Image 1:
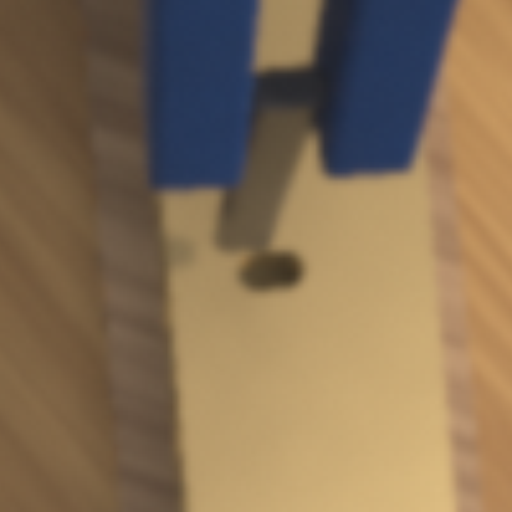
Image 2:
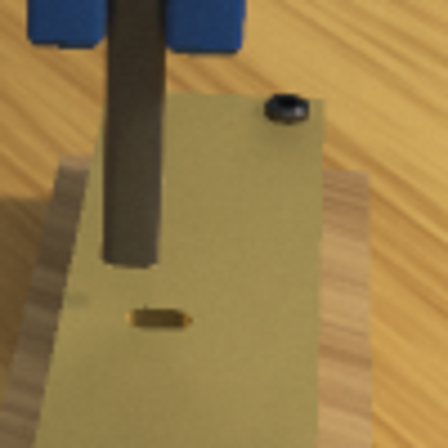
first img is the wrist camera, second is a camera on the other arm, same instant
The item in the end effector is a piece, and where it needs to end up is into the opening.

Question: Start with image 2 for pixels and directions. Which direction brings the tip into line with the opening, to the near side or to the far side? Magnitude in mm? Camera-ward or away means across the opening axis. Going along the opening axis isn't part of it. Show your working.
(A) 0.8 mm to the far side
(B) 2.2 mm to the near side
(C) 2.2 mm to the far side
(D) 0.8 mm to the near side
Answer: Image 2: tip at (130, 261), opening at (159, 319)
Image 1: tip at (242, 236), opening at (270, 270)
Let g be the gap along the axis, d the offset away from image 2's camera, and s the offset to the right in image 2
s ≈ -3.9 mm
In image 2 it looks 7.1 mm out along the axis: 0.84 g + 0.54 d = 7.1
In image 1 it looks 2.6 mm out along the axis: 0.34 g + 0.84 d + 0.42 s = 2.6
Solving: g = 7.0 mm, d = 2.2 mm
Answer: B
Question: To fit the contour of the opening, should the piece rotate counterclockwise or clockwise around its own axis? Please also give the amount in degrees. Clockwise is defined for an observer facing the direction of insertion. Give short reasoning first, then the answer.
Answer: Across its tip, its midline runs from (105, 260) to (155, 263)
Matched to the opening, that would run from (105, 260) to (155, 263)
So it's rolled about 0°
Answer: 0°
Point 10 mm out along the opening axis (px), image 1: (280, 241)
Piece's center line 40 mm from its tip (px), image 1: (286, 92)
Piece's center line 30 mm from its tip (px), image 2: (136, 51)
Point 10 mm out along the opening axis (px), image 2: (161, 251)
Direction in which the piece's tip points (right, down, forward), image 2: [0.01, 0.83, 0.56]
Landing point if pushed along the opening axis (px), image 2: (129, 308)
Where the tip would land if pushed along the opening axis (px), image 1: (237, 257)
